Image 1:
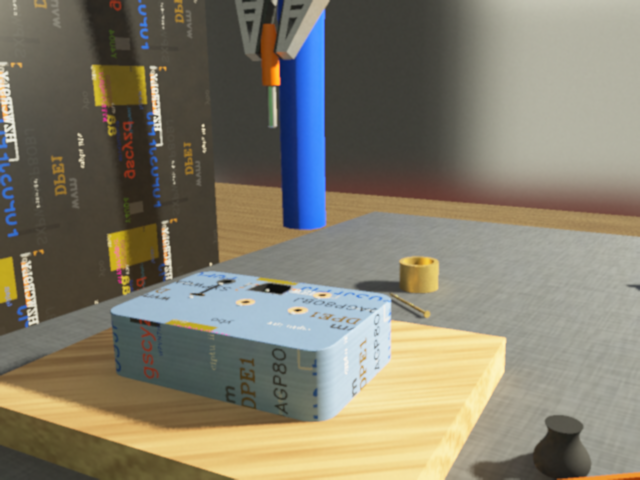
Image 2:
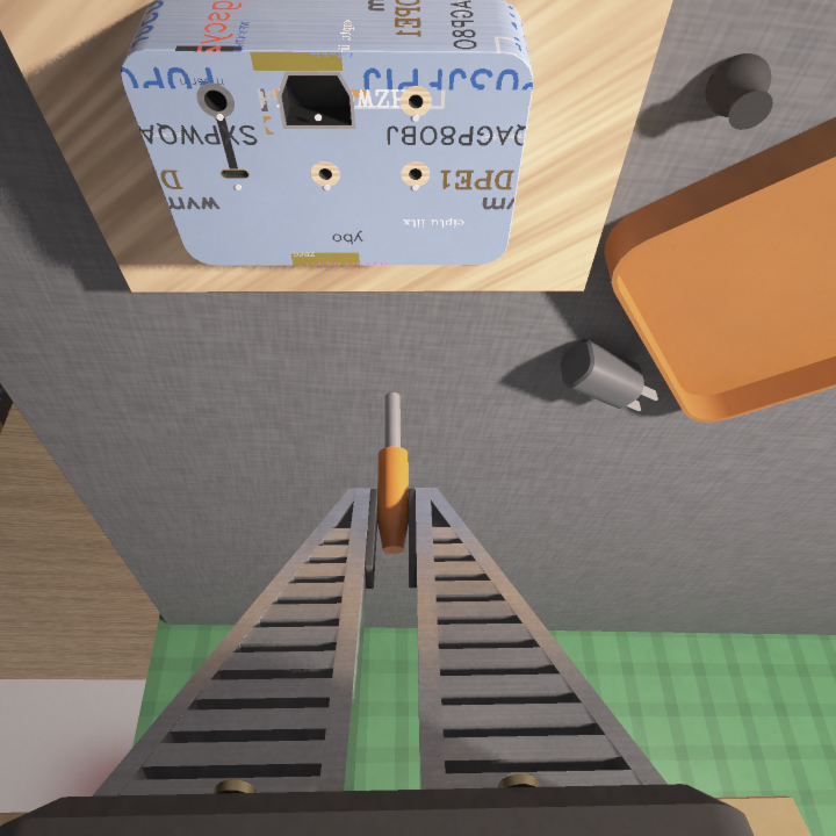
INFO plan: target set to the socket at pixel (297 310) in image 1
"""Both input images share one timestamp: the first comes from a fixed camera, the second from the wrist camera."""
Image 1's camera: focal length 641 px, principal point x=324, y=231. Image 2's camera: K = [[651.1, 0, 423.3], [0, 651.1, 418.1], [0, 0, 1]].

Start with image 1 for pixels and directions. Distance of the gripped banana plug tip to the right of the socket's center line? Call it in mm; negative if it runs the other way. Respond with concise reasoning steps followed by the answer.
Tip at x=272, y=127, socket at x=297, y=310
Gap along the axis ≈ 85.2 mm
Pushed straight in, it lands at x=278, y=311
Its miss has a component of 19.0 px left
Scale that way ≈ 2.14 px/mm
Offset = 19.0 / 2.14 = 8.9 mm
Answer: -8.9
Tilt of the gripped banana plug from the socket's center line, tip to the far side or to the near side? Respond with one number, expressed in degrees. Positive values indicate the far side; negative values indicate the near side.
+1
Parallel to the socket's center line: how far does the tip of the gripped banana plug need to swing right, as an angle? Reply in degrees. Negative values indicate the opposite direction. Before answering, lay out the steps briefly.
Tip at x=272, y=127
30 mm back along its center line: x=270, y=56
If it were straight, that would be at x=269, y=56
The difference has a component of 0.4 px right
At about 2.34 px/mm, that's 0.4 / 2.34 = 0.2 mm
Its tail end leans asin(0.2 / 30) = 0° that way
Answer: 0
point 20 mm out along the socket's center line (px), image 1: x=296, y=269
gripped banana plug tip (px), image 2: x=392, y=394
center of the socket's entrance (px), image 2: x=415, y=174
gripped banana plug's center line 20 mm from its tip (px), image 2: x=392, y=461
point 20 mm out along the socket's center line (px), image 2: x=416, y=214
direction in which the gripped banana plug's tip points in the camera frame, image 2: [-0.03, -0.84, 0.54]
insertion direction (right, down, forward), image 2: [-0.02, -0.83, 0.55]
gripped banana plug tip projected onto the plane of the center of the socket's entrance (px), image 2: x=394, y=188
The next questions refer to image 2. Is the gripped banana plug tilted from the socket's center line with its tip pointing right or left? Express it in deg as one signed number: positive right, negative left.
-1
